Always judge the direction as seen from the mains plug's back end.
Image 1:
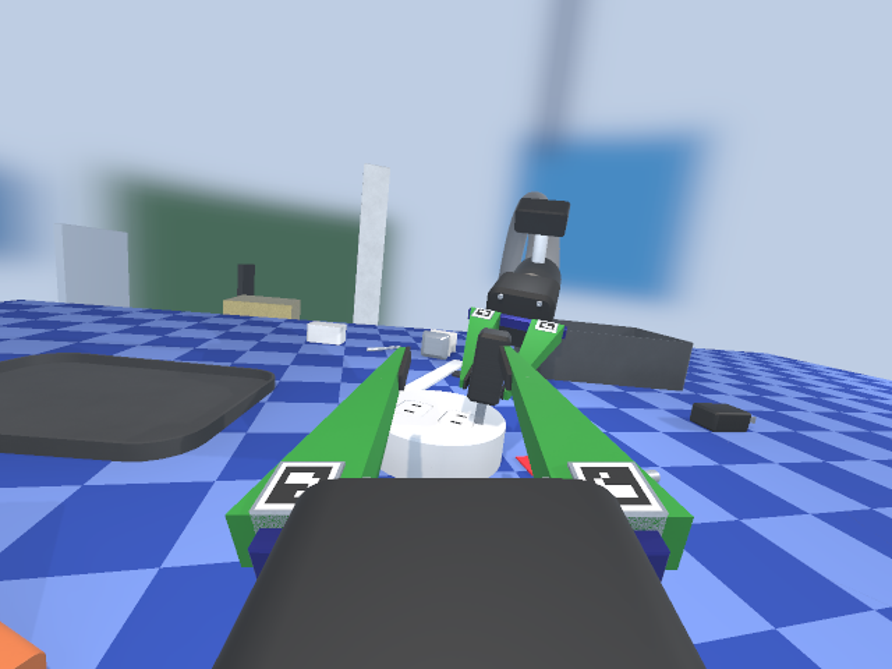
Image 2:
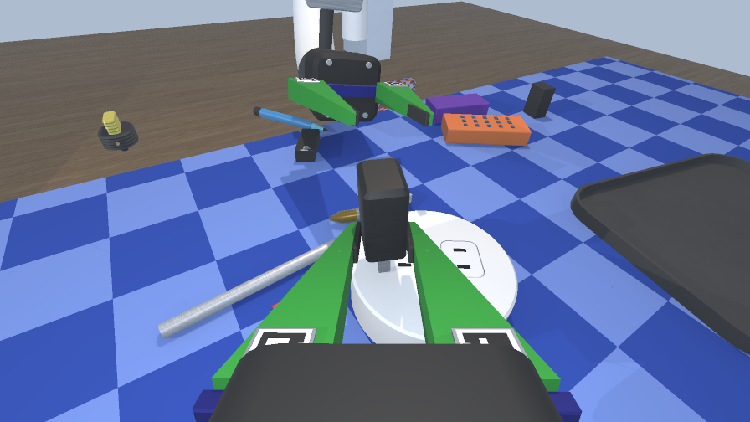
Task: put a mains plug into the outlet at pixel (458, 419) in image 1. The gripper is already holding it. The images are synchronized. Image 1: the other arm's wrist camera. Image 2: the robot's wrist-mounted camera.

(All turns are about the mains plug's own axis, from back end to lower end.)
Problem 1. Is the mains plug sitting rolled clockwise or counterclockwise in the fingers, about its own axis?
counterclockwise
